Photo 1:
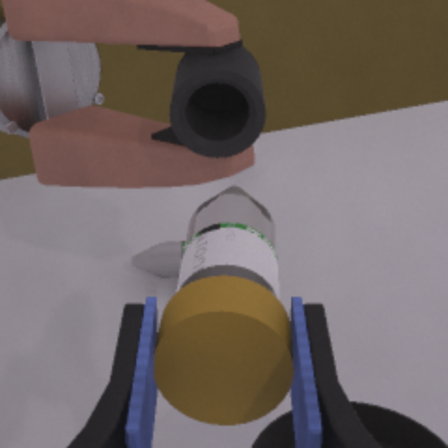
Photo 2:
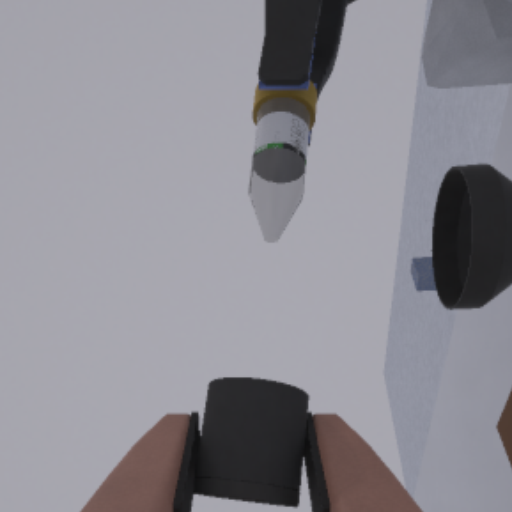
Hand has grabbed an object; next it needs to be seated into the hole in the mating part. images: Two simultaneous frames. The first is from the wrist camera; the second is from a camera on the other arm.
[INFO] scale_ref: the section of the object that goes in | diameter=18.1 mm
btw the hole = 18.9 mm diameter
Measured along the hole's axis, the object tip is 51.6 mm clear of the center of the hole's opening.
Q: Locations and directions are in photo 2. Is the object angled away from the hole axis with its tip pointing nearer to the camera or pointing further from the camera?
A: further
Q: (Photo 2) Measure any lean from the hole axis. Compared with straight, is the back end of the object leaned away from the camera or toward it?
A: Toward the camera
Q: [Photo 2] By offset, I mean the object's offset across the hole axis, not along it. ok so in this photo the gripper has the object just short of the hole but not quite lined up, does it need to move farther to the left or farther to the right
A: farther to the right
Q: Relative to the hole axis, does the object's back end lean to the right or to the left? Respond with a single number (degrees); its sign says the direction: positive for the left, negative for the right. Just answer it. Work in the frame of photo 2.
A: 1
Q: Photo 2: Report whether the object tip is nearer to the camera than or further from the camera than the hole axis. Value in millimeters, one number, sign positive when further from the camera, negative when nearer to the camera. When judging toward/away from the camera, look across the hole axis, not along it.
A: 4.7
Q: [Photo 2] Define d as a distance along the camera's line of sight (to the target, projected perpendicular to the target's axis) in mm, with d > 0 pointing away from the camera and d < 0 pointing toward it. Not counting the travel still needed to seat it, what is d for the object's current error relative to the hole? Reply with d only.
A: 4.7
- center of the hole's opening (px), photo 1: [217, 114]
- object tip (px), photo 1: [234, 194]
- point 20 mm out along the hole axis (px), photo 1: [216, 144]
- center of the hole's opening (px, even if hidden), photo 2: [258, 391]
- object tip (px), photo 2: [271, 239]
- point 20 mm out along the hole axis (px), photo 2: [266, 325]
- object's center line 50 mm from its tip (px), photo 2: [284, 109]
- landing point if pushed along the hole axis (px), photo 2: [250, 394]
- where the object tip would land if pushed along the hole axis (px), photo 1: [232, 106]
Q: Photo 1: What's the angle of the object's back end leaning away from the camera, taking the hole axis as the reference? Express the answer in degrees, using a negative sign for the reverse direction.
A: -1
